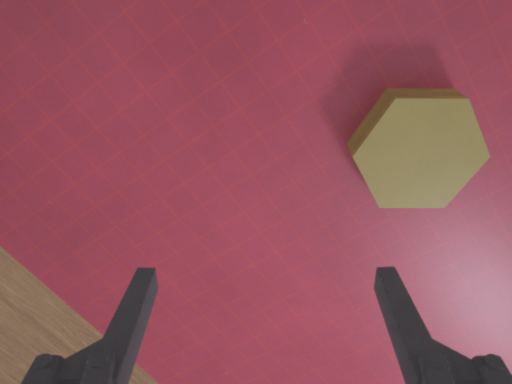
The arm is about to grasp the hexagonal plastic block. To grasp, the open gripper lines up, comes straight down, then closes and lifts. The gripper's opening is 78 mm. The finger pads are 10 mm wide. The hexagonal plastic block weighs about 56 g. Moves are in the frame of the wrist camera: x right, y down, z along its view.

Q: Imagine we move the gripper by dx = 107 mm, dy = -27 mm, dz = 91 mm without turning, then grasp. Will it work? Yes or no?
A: No
